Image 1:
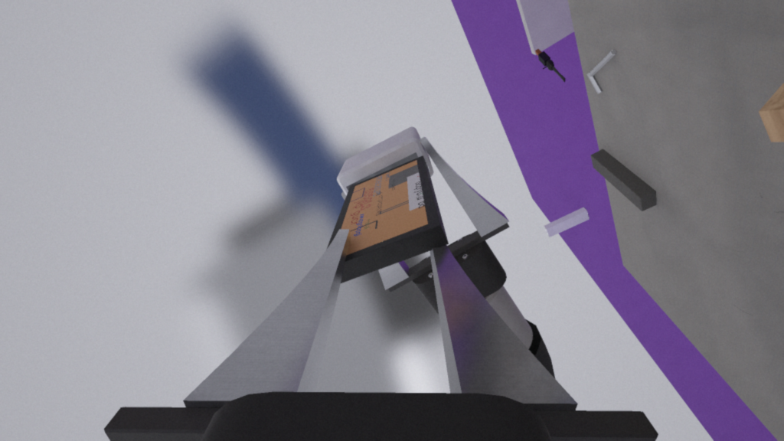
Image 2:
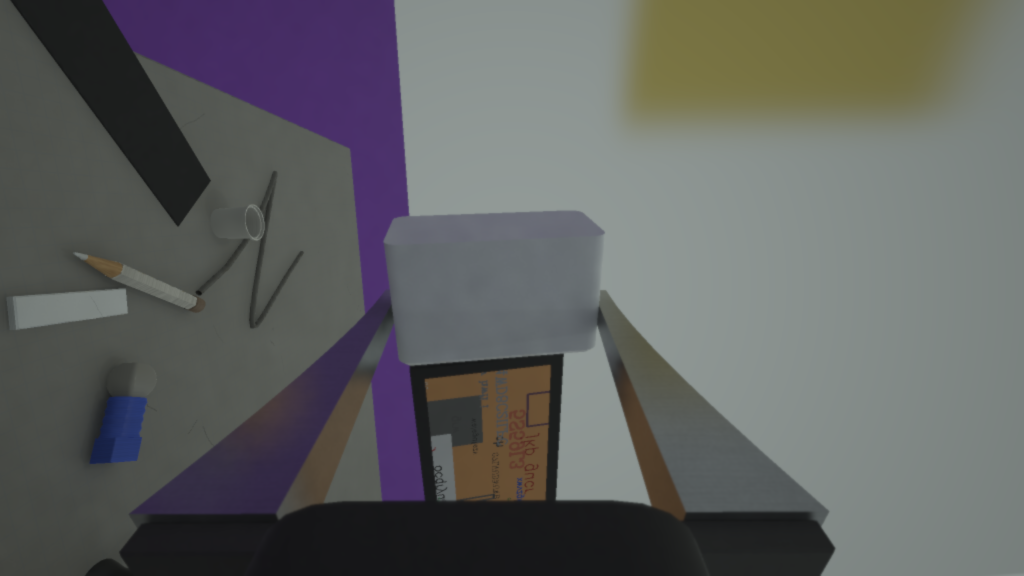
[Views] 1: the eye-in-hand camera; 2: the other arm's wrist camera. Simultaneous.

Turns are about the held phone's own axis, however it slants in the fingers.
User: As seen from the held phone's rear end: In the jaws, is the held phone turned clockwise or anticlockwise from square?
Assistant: Anticlockwise
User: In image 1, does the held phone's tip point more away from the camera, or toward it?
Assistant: Away
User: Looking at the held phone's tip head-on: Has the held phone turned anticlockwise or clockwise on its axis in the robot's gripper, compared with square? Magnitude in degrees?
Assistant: Clockwise, 24°
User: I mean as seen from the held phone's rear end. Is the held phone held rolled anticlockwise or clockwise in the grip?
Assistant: Anticlockwise
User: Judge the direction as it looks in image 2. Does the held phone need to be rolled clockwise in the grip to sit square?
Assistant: No
